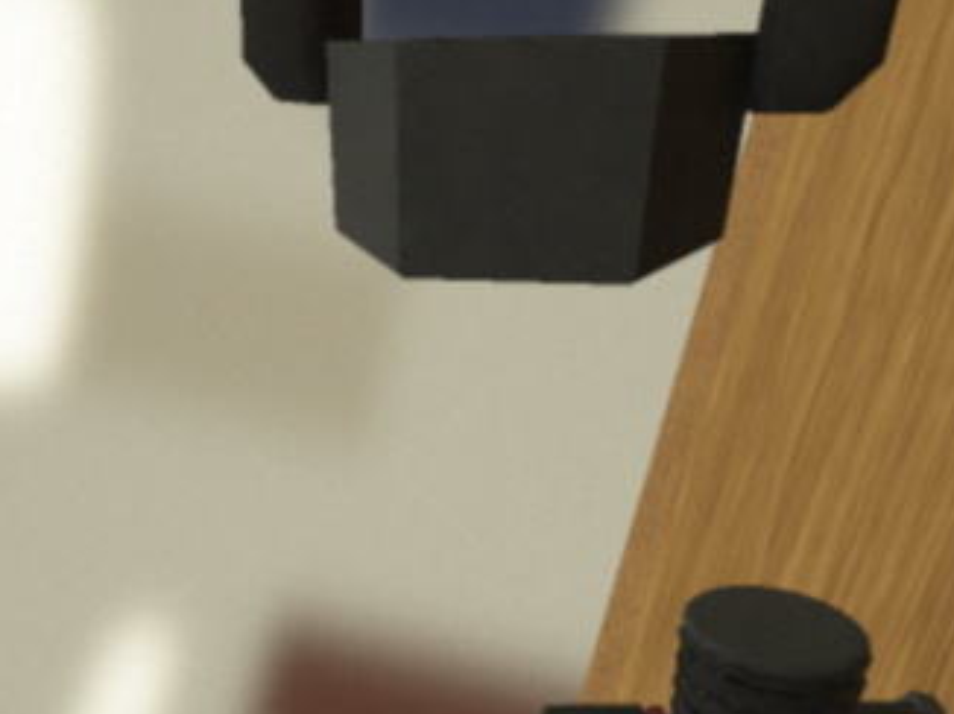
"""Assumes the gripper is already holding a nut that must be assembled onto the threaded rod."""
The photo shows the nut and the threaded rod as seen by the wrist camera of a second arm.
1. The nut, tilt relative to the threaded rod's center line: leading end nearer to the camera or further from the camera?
Further
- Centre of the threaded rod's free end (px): (773, 621)
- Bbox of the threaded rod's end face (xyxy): [683, 583, 871, 668]
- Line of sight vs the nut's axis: 77°
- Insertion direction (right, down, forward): [0.02, 0.94, 0.33]
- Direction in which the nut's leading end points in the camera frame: [0.02, 0.87, 0.49]
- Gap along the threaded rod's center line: 25.2 mm
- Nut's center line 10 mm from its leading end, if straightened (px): (526, 44)
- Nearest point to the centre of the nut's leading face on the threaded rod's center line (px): (833, 231)
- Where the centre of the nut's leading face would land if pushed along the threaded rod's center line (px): (510, 621)
